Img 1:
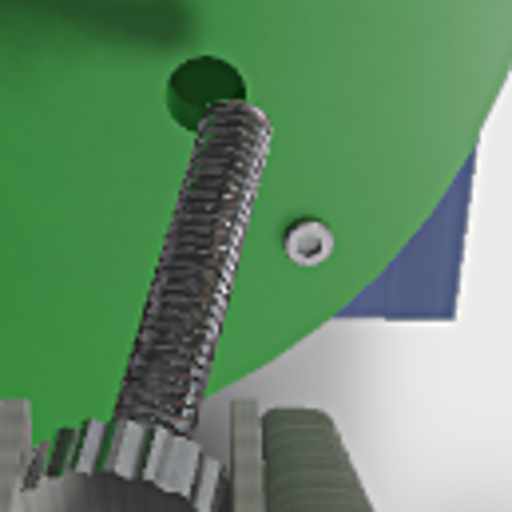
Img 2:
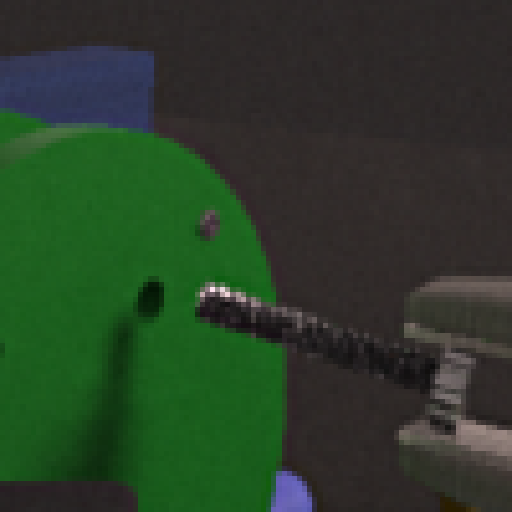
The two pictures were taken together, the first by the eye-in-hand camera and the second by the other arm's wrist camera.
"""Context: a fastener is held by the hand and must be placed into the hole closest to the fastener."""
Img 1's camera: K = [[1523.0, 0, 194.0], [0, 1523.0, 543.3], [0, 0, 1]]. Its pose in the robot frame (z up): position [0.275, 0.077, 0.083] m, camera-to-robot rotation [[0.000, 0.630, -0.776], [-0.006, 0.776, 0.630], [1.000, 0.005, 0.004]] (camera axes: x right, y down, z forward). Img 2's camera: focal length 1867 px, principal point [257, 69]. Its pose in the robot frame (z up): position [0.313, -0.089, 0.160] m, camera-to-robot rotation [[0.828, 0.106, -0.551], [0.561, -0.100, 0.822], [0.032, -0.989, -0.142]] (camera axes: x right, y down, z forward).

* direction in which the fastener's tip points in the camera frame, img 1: [0.20, -0.81, 0.55]
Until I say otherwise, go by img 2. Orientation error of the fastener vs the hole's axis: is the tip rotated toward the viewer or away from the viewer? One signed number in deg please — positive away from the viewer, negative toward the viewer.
-19
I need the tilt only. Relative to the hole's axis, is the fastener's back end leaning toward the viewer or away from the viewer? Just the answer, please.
away
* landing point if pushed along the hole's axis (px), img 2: [142, 288]
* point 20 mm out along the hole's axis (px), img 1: [207, 200]
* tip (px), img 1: [237, 125]
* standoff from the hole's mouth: 11 mm
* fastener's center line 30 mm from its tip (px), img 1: [158, 407]
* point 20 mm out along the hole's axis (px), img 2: [259, 325]
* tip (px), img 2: [202, 301]
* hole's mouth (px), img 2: [150, 301]
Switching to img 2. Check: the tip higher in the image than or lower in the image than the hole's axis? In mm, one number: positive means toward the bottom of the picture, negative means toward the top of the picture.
-2
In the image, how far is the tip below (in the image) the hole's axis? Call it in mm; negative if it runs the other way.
-2
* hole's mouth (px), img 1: [205, 95]
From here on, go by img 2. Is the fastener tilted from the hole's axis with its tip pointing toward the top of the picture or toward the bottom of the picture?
up
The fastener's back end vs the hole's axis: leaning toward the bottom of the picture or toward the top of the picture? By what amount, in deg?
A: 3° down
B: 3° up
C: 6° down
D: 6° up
C
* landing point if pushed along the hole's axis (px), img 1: [234, 72]
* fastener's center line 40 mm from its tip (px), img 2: [461, 385]
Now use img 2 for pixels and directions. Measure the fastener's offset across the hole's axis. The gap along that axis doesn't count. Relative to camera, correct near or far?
Far
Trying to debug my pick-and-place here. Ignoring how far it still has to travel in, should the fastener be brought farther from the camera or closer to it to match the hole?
Farther
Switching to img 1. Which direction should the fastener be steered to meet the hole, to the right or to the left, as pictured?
It should be steered to the left.
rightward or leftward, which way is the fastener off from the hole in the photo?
rightward
